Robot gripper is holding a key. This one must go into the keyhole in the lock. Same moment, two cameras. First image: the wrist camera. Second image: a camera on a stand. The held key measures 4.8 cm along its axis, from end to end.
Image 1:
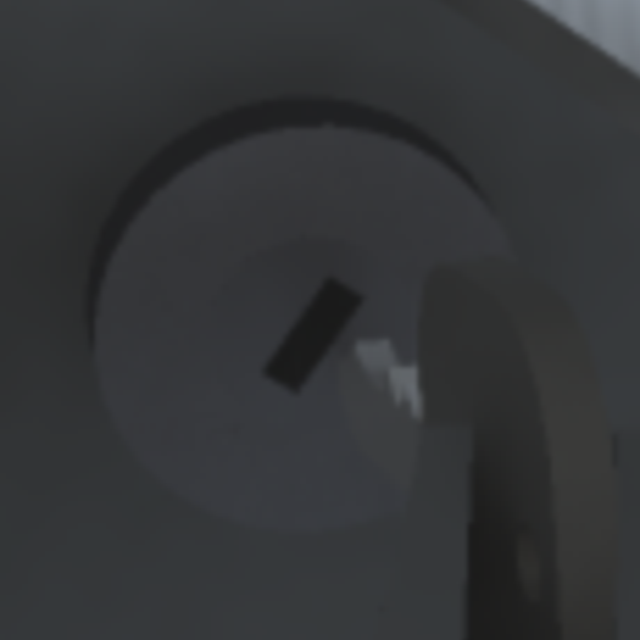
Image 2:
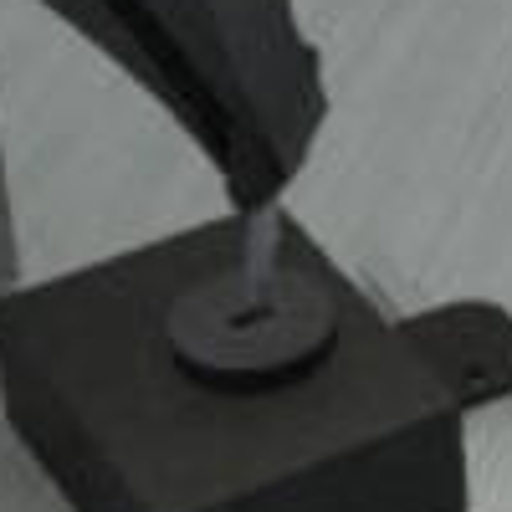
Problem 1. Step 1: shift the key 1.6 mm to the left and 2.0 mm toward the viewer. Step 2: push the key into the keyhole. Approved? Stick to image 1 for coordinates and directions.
No. Swing the key's back end 8° to the left and 8° away from the viewer, pivoting on its leading end. Turn it 37° clockwise, as seen from its back end. Then make that move, and slide it straight in.
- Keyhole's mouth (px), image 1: [312, 335]
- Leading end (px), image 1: [354, 373]
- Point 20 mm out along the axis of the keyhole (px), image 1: [362, 467]
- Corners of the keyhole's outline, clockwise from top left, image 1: [328, 275], [365, 297], [296, 394], [259, 372]
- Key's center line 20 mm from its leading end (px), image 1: [438, 450]
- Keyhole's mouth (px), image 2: [251, 317]
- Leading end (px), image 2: [257, 310]
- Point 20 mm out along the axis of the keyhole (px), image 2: [240, 221]
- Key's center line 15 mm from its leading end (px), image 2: [264, 232]
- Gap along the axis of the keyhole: 3.1 mm
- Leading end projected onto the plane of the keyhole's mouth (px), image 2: [259, 325]
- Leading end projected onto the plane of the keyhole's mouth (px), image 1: [347, 354]
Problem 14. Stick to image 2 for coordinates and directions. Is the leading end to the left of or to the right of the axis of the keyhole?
Right
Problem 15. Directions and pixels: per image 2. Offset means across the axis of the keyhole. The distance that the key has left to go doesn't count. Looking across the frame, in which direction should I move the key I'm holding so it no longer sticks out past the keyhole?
To the left.
